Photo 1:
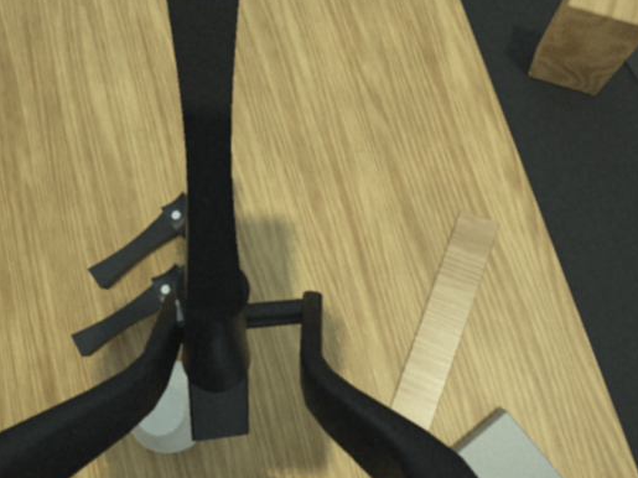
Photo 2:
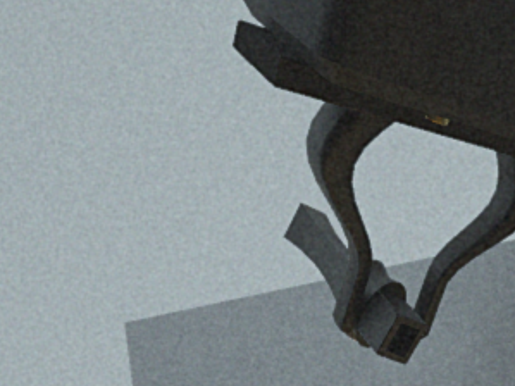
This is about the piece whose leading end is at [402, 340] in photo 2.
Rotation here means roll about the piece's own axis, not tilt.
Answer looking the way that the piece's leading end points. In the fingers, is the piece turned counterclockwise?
Yes
